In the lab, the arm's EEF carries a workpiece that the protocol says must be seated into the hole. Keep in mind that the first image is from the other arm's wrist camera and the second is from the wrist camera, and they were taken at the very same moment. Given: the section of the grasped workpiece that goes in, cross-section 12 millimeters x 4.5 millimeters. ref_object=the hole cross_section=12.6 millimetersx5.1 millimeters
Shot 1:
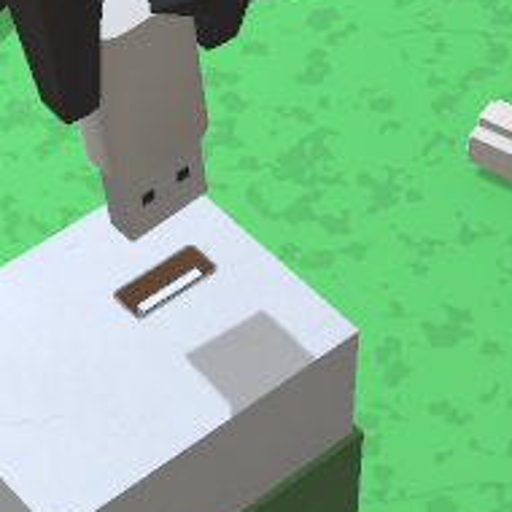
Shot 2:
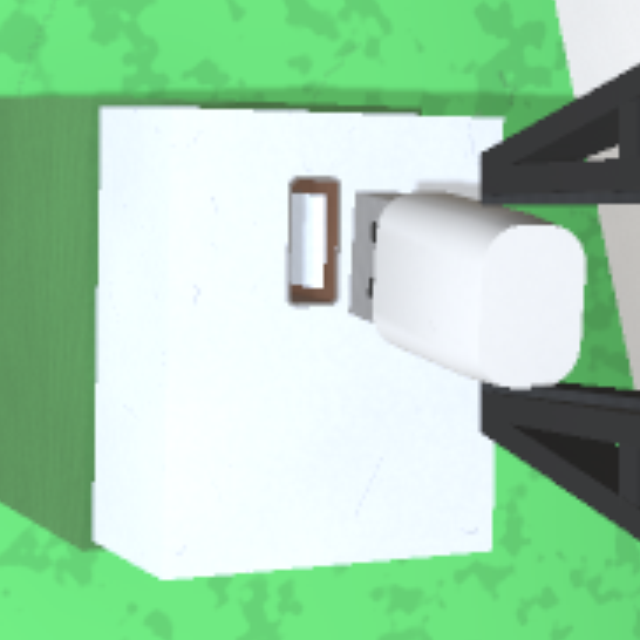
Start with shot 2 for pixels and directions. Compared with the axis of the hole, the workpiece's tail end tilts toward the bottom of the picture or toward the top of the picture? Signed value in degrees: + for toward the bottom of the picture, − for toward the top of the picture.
4

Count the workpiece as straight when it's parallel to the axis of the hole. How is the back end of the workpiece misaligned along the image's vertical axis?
Tilted down

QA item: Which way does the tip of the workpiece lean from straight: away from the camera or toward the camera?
The tip leans 2° away from the camera.

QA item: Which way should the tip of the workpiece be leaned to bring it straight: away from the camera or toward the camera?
The tip should be leaned 2° toward the camera.

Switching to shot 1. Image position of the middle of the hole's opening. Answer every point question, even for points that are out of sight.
(165, 281)

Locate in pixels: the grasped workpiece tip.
(159, 208)

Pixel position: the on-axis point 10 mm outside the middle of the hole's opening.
(162, 228)

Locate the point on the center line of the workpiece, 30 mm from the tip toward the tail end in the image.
(126, 24)

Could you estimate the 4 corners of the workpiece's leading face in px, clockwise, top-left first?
(109, 224), (186, 172), (209, 192), (132, 244)

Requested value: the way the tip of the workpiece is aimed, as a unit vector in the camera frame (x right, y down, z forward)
[0.10, 0.62, 0.77]

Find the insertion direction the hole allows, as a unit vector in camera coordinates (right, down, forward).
[0.02, 0.63, 0.78]

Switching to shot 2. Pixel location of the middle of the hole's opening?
(314, 241)

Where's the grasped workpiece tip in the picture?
(372, 252)

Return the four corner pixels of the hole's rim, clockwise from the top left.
(292, 179), (338, 180), (335, 302), (289, 303)

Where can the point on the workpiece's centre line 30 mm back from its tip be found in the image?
(510, 299)

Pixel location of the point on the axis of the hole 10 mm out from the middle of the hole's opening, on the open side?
(355, 247)

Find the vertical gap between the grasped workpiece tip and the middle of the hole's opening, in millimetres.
13.9 mm

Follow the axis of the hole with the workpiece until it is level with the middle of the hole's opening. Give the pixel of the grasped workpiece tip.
(313, 243)

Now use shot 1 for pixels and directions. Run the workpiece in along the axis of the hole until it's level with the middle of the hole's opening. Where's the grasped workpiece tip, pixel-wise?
(163, 281)
